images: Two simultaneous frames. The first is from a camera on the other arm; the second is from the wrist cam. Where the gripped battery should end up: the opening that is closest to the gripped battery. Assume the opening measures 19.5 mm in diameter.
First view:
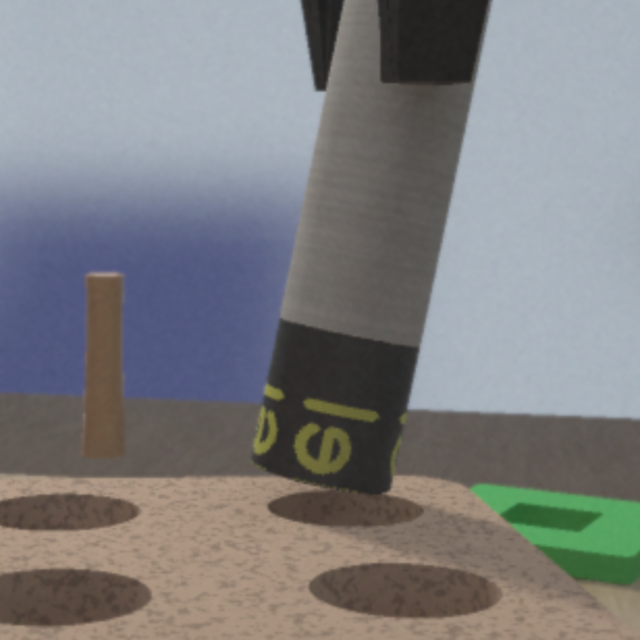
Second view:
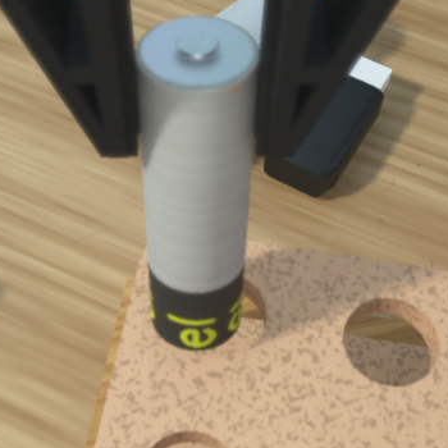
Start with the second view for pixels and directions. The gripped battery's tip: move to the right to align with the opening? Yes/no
Yes
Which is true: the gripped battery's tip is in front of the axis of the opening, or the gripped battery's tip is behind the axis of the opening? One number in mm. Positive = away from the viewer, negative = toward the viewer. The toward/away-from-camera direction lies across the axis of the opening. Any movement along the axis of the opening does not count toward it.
-1.9
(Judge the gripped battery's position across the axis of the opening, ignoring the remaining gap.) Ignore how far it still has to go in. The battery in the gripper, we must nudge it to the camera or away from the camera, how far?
Away from the camera, 1.9 mm.
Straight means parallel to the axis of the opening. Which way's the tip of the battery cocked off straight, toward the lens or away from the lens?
Toward
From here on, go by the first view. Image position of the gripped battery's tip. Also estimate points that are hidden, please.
[319, 477]
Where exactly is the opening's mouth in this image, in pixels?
[345, 507]
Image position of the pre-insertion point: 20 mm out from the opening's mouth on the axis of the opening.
[348, 349]
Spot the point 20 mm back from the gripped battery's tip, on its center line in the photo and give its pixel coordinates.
[351, 324]
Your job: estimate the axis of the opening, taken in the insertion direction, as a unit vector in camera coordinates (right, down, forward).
[-0.01, 1.00, 0.08]
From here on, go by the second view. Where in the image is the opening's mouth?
[219, 313]
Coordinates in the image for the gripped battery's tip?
[196, 314]
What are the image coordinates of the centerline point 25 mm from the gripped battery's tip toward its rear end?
[196, 232]
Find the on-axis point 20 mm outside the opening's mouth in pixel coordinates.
[222, 267]
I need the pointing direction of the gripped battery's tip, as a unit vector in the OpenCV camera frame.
[0.00, 0.65, 0.76]
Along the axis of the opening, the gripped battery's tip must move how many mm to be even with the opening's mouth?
2.9 mm
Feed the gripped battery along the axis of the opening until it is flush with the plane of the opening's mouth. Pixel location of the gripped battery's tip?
[196, 321]
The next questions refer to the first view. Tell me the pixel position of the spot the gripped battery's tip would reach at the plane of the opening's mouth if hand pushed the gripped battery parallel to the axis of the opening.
[319, 500]
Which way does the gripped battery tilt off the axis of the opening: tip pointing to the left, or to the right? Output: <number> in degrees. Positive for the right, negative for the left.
-11
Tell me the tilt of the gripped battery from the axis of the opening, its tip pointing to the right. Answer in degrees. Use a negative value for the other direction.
-11
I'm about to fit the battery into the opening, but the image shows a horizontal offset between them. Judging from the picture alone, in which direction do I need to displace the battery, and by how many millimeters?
Right, 3.3 mm.
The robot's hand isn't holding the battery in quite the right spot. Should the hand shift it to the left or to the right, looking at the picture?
It should shift it to the right.
